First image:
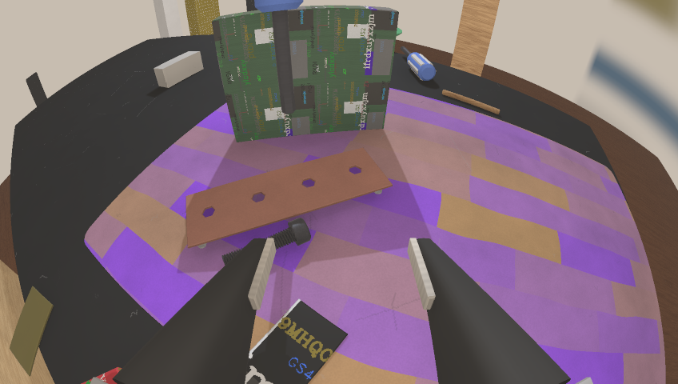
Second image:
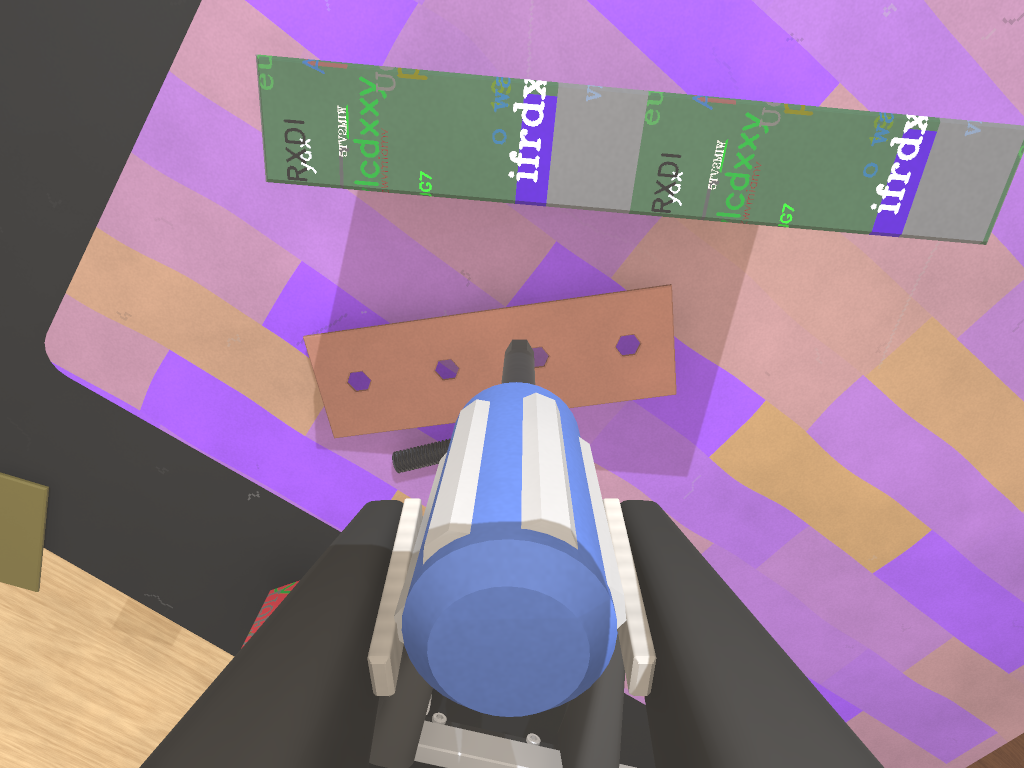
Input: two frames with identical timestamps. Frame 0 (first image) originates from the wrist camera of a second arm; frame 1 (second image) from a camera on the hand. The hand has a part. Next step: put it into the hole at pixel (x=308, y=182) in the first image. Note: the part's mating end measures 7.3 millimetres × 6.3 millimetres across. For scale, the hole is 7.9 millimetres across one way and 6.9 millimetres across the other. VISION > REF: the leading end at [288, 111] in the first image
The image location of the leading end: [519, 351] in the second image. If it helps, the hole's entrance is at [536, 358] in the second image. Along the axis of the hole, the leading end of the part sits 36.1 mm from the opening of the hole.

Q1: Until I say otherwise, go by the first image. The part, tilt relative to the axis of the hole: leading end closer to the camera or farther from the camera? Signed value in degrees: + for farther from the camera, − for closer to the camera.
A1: -6
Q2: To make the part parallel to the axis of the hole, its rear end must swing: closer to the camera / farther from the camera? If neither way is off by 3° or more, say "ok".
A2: Closer
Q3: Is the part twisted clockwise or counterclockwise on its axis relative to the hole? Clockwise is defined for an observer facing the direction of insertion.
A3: Clockwise
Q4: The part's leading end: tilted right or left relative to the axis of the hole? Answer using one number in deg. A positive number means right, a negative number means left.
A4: 1
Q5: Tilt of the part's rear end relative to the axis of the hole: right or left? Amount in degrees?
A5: 1° left
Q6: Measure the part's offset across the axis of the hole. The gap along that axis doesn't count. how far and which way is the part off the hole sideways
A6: 7.0 mm left
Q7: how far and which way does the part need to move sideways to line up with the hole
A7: 7.0 mm right
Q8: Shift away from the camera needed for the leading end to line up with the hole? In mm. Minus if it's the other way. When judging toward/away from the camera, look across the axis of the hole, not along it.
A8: -16.4
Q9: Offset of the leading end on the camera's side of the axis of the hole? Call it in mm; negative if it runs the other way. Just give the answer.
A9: -16.4
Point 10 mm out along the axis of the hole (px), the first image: [307, 168]
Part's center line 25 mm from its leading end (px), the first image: [284, 65]
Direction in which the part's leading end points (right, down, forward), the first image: [0.01, 0.75, 0.66]
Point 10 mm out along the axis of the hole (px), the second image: [537, 371]
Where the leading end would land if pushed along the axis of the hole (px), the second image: [519, 307]
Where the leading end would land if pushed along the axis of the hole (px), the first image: [294, 164]
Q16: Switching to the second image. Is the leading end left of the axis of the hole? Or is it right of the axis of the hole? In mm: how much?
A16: 4.7 mm left
